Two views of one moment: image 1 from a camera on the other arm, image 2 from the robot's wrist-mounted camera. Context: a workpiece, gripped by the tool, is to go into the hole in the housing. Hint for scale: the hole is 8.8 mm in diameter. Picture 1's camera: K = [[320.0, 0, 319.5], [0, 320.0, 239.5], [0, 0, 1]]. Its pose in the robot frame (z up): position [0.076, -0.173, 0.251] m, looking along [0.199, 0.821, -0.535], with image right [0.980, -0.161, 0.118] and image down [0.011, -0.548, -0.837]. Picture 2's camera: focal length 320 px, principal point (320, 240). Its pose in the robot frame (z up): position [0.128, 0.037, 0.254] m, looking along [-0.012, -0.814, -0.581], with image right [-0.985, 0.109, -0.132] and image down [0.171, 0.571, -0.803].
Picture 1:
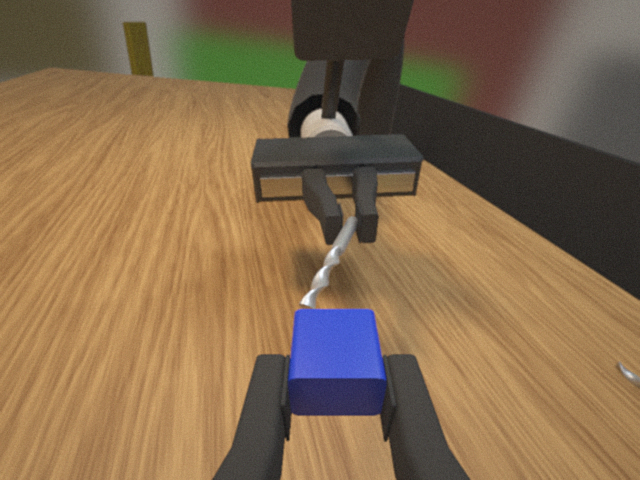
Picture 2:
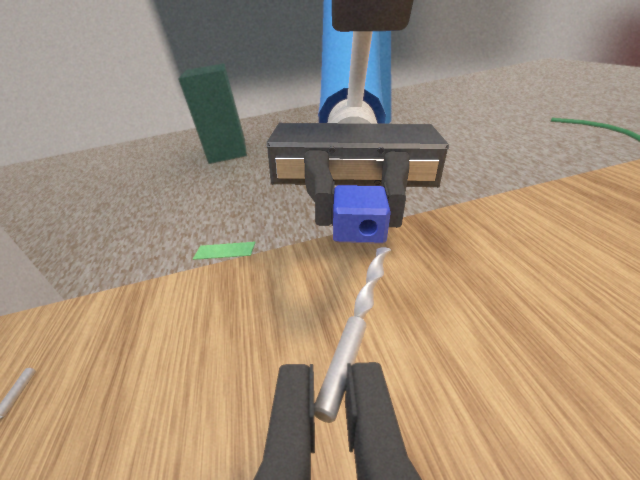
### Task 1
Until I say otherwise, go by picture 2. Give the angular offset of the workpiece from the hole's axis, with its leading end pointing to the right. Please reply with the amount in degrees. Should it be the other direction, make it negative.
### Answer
+19
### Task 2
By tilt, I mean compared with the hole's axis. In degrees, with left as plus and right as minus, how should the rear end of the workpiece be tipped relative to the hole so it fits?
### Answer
-19°
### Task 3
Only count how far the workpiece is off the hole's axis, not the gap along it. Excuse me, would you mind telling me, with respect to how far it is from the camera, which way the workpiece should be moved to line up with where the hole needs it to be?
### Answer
Nearer the camera
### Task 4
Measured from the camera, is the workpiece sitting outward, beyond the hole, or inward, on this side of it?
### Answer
Outward
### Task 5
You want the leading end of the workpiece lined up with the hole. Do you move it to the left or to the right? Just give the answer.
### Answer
left
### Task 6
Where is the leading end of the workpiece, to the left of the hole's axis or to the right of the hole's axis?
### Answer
right
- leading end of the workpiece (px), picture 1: (307, 308)
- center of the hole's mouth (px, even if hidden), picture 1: (324, 323)
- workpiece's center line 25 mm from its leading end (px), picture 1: (325, 273)
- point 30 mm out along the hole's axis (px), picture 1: (323, 270)
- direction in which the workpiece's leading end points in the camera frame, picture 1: [-0.32, 0.49, -0.82]
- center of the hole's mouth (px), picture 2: (368, 227)
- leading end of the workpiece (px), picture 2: (383, 250)
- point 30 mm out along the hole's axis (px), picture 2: (372, 265)
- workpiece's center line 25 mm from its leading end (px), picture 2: (370, 286)
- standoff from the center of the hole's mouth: 12.0 mm
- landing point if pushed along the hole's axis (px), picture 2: (381, 236)
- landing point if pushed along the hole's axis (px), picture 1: (305, 331)
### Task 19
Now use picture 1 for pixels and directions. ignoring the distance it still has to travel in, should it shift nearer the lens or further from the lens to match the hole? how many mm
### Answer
nearer the lens, 5.0 mm
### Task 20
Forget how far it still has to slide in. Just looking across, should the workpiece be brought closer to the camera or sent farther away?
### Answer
closer
